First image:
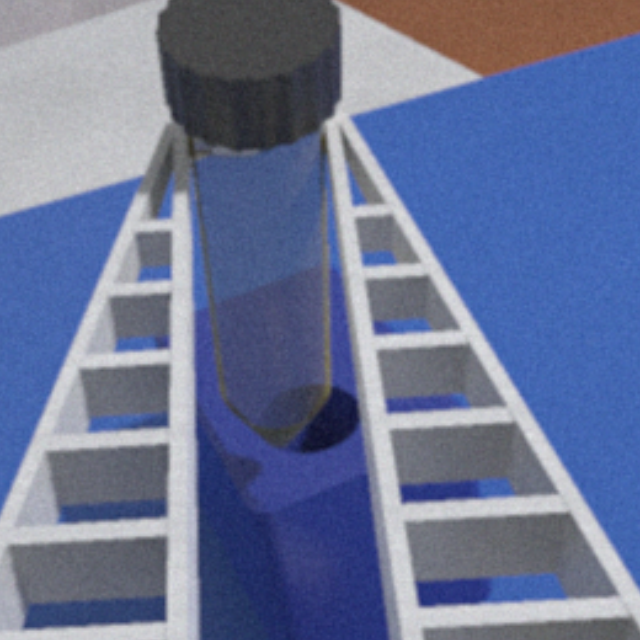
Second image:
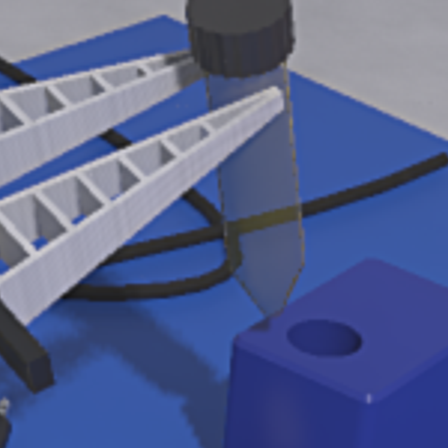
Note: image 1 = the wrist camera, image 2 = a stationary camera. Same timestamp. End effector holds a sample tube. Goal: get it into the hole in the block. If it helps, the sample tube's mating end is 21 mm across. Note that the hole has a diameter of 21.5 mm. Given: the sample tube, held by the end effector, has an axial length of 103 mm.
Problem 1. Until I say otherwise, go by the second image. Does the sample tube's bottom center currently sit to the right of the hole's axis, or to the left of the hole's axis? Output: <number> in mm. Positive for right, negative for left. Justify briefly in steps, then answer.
Bottom at (272, 312), hole at (324, 338)
Gap along the axis ≈ 8.8 mm
Pushed straight in, it lands at (269, 339)
Its miss has a component of 54.5 px left
Scale that way ≈ 3.56 px/mm
Offset = 54.5 / 3.56 = 15.3 mm
So: -15.3
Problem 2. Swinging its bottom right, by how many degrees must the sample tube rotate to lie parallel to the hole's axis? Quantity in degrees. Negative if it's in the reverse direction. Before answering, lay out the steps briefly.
Bottom at (272, 312)
50 mm back along its center line: (256, 171)
If it were straight, that would be at (289, 146)
The difference has a component of 29.1 px left
At about 3.79 px/mm, that's 29.1 / 3.79 = 7.7 mm
Its top leans asin(7.7 / 50) = 9° that way, so its bottom points right
So: -9
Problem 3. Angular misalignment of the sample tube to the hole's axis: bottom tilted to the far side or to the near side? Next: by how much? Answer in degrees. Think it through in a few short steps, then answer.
If it were straight, the sample tube would be seen about 61° from end-on
It's seen about 47° from end-on
Its top leans 61 - 47 = 14° to the near side, so its bottom points to the far side
So: Far side, 14°
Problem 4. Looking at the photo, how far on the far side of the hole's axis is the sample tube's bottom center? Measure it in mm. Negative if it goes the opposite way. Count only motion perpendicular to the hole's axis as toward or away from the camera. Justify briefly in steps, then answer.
The second image: bottom at (272, 312), hole at (324, 338)
The first image: bottom at (278, 436), hole at (310, 417)
Let g be the gap along the axis, d the offset away from the second image's camera, and s the offset to the right in the second image
s ≈ -15.3 mm
In the second image it looks 5.5 mm out along the axis: 0.87 g + 0.49 d + 0.01 s = 5.5
In the first image it looks -6.8 mm across the axis (right is positive): -0.76 d + 0.66 s = -6.8
Solving: g = 8.9 mm, d = -4.3 mm
So: -4.3
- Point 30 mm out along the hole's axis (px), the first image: (287, 300)
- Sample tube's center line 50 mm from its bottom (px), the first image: (266, 268)
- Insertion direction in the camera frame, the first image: [0.19, 0.89, 0.41]
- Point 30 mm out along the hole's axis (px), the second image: (335, 242)
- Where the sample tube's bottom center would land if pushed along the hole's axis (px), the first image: (286, 471)
